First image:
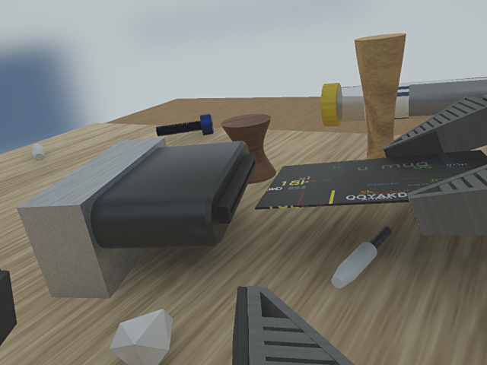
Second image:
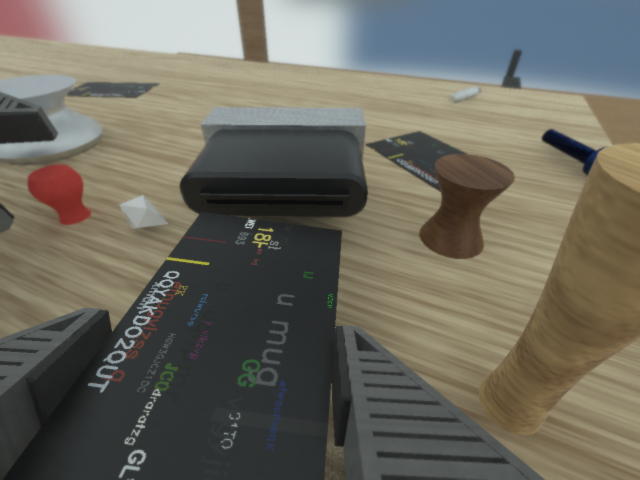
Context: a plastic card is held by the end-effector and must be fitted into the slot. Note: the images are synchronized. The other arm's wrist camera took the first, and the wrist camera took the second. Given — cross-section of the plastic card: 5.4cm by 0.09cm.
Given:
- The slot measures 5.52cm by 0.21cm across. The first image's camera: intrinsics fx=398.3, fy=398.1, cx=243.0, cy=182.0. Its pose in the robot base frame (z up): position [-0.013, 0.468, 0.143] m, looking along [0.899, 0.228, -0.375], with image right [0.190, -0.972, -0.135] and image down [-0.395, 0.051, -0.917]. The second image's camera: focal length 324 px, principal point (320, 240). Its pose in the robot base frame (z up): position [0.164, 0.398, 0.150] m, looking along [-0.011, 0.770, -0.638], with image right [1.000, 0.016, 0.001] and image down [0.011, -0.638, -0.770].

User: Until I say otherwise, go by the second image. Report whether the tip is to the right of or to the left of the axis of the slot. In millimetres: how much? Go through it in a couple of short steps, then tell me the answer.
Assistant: Tip at (271, 221), slot at (274, 202)
Gap along the axis ≈ 11.4 mm
Pushed straight in, it lands at (275, 205)
Its miss has a component of 1.0 px to the right
Scale that way ≈ 2.5 px/mm
Offset = 1.0 / 2.5 = 0.4 mm
Answer: Right, 0.4 mm
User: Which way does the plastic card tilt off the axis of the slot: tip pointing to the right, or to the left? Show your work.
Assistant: Tip at (271, 221)
50 mm back along its center line: (229, 329)
If it were straight, that would be at (246, 336)
The difference has a component of 18.1 px to the left
At about 3.94 px/mm, that's 18.1 / 3.94 = 4.6 mm
Its rear end leans asin(4.6 / 50) = 5° that way, so its tip points to the right
Answer: Right
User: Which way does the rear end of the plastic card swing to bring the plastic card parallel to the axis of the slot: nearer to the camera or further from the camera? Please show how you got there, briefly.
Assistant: If it were straight, the plastic card would be seen about 38° from end-on
It's seen about 36° from end-on
Its rear end leans 38 - 36 = 2° nearer to the camera, so its tip points further from the camera
Answer: Further
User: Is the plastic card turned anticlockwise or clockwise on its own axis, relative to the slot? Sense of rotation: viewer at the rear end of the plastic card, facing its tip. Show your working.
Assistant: Across its tip, its midline runs from (205, 213) to (338, 230)
Matched to the slot, that would run from (205, 218) to (338, 225)
So it's rolled about 5° clockwise
Answer: Clockwise
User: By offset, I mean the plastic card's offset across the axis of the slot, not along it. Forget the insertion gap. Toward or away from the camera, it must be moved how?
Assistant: Toward the camera
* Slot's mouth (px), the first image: (244, 183)
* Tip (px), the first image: (270, 184)
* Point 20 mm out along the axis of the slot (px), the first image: (290, 180)
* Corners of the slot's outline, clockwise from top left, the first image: (254, 159), (255, 163), (231, 214), (230, 209)
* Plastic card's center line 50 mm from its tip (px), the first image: (394, 176)
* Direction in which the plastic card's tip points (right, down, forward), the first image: [-0.95, 0.07, 0.32]
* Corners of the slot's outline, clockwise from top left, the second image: (206, 199), (342, 200), (342, 204), (208, 203)
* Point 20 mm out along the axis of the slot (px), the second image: (267, 232)
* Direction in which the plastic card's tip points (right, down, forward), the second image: [0.10, -0.59, 0.80]
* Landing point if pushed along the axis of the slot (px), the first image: (245, 186)
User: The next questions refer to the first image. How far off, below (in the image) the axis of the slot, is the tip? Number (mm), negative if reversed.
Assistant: 1.3
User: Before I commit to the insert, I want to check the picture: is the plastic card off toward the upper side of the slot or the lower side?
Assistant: It's off toward the lower side in the picture.
